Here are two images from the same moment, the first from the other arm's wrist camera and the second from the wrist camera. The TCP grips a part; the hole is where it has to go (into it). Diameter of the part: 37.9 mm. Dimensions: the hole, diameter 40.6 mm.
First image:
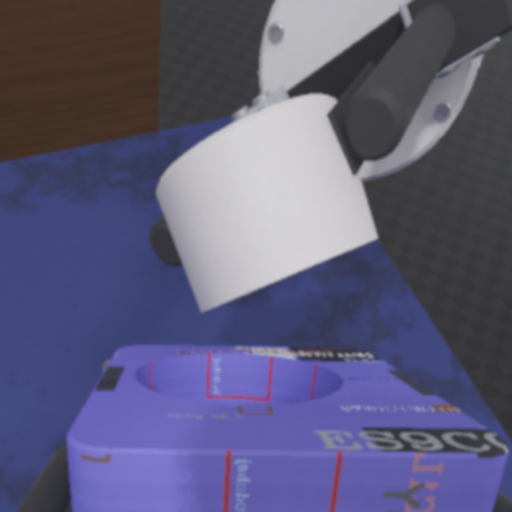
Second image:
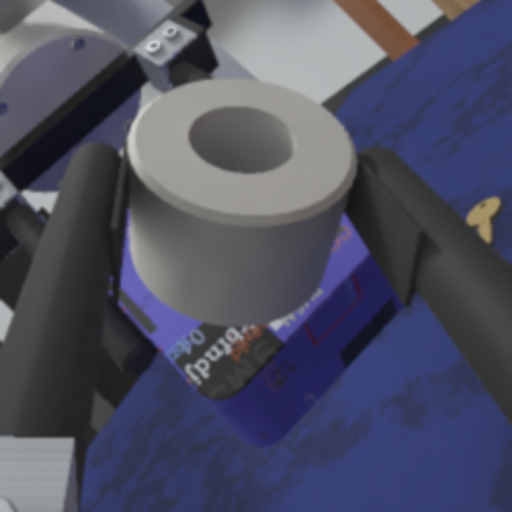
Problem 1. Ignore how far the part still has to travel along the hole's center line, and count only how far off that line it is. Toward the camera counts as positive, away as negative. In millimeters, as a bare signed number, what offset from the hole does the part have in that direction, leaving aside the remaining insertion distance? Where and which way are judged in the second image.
17.3
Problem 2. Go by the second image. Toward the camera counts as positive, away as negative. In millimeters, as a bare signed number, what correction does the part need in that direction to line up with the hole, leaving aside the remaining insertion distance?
-17.3
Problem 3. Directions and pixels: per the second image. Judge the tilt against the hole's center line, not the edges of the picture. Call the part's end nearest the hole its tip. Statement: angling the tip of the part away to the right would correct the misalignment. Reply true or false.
true
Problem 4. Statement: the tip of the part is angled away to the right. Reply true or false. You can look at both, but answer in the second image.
false
